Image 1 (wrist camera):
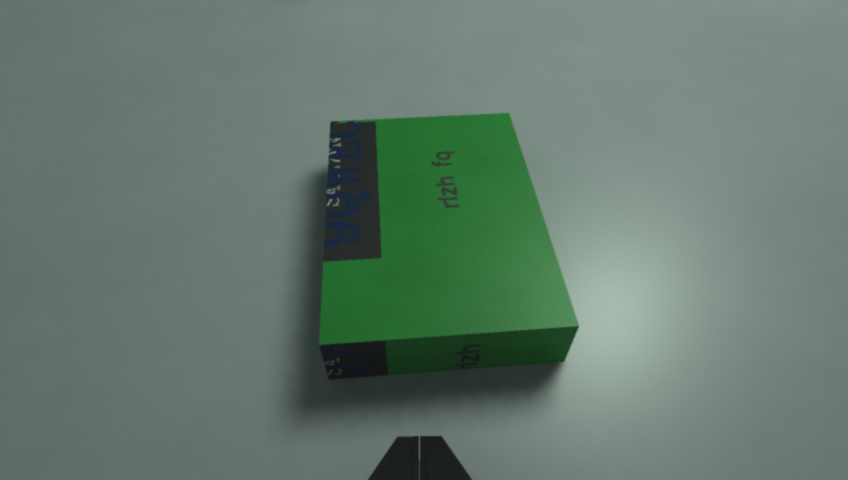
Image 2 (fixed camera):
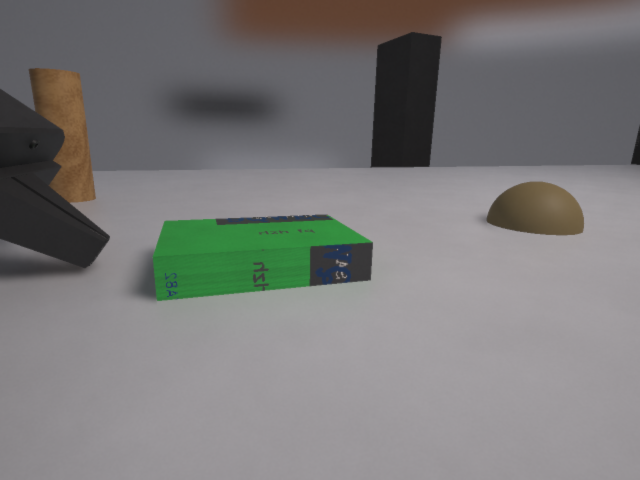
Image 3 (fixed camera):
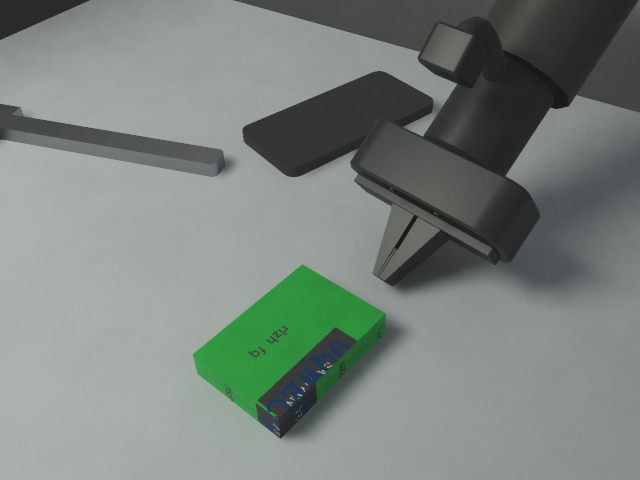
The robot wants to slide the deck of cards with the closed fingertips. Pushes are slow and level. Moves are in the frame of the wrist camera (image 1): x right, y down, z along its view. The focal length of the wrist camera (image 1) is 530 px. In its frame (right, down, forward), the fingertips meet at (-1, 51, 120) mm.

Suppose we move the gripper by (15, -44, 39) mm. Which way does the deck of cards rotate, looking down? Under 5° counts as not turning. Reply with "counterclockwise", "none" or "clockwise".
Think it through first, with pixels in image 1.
The push goes from (419, 465) to (470, 264).
In image 1, it goes mostly up.
The center of mass is at (432, 226).
The push's line passes right of the center of mass.
Pushing up, right of the center of mass, turns it counterclockwise.
Answer: counterclockwise
